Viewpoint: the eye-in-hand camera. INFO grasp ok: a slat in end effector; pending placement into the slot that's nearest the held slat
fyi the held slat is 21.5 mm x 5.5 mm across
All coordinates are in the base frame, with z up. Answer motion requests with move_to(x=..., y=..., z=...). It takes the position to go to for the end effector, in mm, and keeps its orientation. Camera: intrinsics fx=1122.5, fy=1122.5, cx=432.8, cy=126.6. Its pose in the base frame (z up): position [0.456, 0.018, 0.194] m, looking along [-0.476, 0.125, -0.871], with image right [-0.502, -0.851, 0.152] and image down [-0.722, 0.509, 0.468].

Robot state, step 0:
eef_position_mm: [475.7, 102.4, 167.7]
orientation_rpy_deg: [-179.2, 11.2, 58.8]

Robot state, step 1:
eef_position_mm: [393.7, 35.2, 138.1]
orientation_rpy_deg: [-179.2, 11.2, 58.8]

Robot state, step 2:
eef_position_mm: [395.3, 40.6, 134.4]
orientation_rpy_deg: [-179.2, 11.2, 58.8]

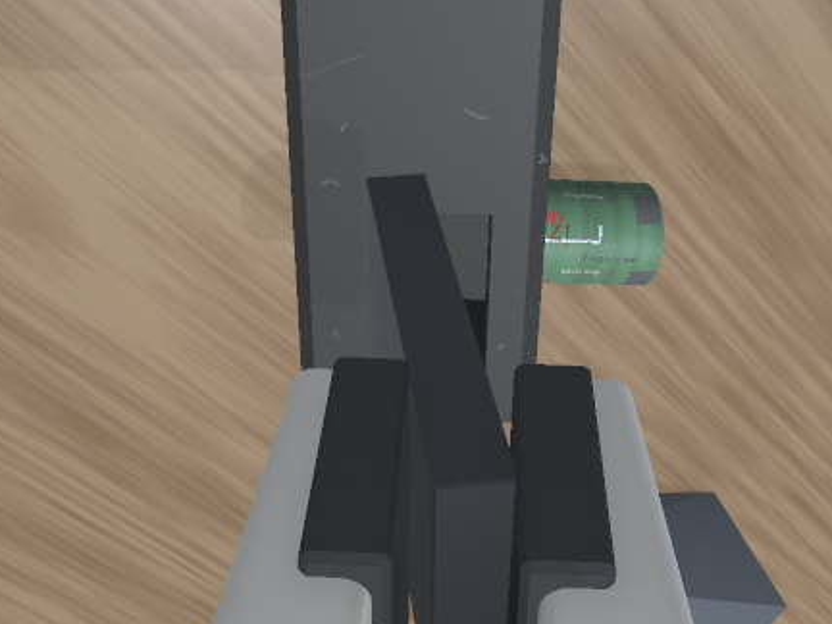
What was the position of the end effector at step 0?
[475.7, 102.4, 167.7]
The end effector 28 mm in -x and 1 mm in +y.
move_to(x=367.3, y=41.6, z=134.4)
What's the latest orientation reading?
[-179.2, 11.2, 58.8]
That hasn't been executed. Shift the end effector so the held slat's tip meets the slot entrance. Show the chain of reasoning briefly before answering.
Now at [395.3, 40.6, 134.4]
Move by [-11.6, -1.6, -5.8]
x: 395.3 - 11.6 = 383.7
y: 40.6 - 1.6 = 39.0
z: 134.4 - 5.8 = 128.6
Answer: move_to(x=383.7, y=39.0, z=128.6)
